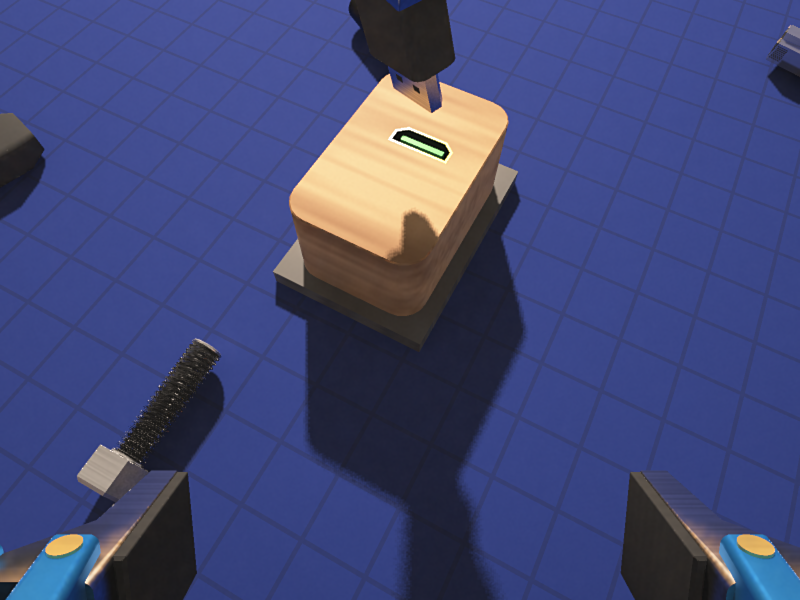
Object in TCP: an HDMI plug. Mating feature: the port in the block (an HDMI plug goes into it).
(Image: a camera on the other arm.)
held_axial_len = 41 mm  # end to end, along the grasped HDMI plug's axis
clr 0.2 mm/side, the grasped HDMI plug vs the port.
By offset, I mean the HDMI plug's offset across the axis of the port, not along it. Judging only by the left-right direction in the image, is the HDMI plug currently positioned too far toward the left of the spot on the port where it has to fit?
Yes
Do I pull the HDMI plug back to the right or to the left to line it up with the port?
right
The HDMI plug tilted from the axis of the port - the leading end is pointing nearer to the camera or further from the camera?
Nearer
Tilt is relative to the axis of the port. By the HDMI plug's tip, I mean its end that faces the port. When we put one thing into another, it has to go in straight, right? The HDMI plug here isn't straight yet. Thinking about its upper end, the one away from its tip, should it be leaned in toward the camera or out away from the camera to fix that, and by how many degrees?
In toward the camera, 7 degrees.
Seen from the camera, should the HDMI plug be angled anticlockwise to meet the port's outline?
Yes
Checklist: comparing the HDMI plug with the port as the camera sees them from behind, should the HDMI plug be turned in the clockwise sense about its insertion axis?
No
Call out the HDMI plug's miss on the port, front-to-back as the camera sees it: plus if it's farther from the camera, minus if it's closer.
-2.4 mm
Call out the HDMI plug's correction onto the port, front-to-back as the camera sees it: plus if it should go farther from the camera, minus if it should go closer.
+2.4 mm
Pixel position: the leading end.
(420, 96)
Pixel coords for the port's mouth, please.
(422, 143)
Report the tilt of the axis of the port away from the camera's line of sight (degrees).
44
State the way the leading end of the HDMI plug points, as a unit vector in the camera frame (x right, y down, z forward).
[0.21, 0.58, 0.79]
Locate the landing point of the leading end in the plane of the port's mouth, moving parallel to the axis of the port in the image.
(417, 150)
